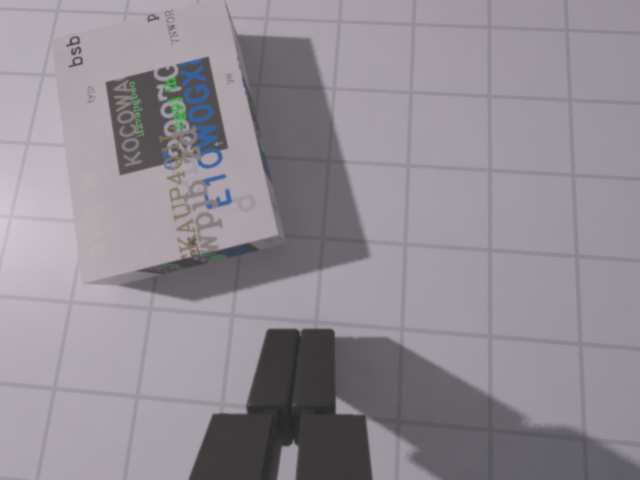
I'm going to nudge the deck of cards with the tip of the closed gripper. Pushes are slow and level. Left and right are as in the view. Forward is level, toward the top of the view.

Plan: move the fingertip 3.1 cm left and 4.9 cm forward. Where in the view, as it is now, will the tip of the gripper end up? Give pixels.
(209, 195)

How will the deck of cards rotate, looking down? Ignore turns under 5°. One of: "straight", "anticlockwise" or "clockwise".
straight
